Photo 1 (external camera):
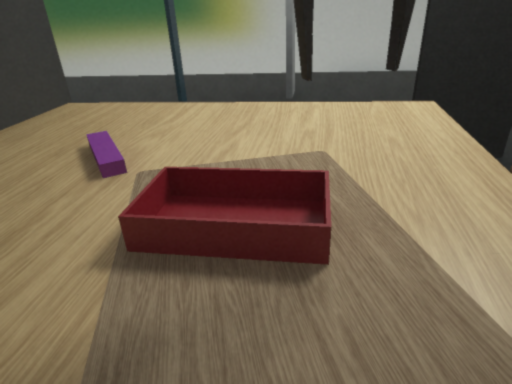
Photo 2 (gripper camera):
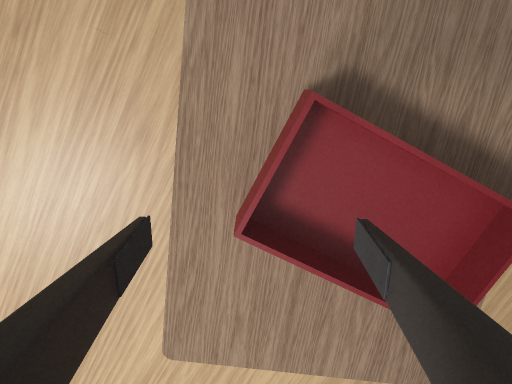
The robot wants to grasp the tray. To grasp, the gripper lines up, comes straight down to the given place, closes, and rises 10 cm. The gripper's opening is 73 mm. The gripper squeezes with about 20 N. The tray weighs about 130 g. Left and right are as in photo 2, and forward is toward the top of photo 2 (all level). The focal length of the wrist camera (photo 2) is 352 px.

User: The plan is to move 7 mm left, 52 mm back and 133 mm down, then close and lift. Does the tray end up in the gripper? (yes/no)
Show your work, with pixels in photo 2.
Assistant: Open fingertips: (196, 222) and (292, 224)
Their height above the table: 14 mm
Way in: clear.
The fingers overlap it by 25 mm from their tips.
Width at the pads: 17 mm
Once gripped, the pads press on it about 20° from head-on.
Weight: about 130 g
Center of mass: (376, 214), 100 mm horizontally from the middle of where it's gripped
The pads can hold that.
Answer: yes

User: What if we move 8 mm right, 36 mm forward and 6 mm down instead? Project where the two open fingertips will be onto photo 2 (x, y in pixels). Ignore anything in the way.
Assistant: (171, 127) and (382, 129)

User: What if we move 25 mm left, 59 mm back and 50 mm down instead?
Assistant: (141, 292) and (275, 294)
